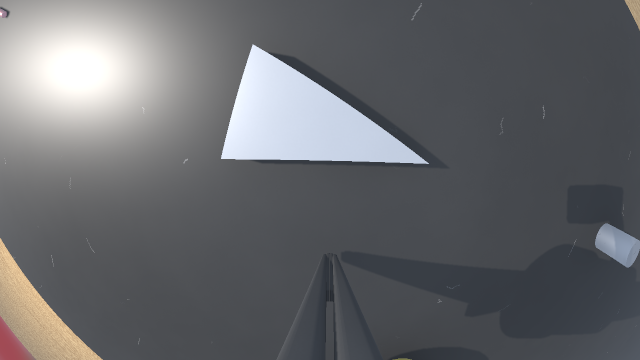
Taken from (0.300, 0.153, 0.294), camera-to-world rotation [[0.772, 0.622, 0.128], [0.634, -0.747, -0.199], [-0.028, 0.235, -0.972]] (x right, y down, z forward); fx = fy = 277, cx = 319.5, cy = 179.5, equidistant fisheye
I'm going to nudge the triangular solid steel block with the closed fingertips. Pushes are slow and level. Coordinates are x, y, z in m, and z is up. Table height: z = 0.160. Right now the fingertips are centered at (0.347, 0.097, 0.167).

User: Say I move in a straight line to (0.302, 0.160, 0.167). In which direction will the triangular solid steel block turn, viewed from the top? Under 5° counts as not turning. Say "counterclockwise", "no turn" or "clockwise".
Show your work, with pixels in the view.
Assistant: The push goes from (329, 258) to (342, 104).
In the view, it goes mostly up.
The center of mass is at (301, 120).
The push's line passes right of the center of mass.
Pushing up, right of the center of mass, turns it counterclockwise.
Answer: counterclockwise
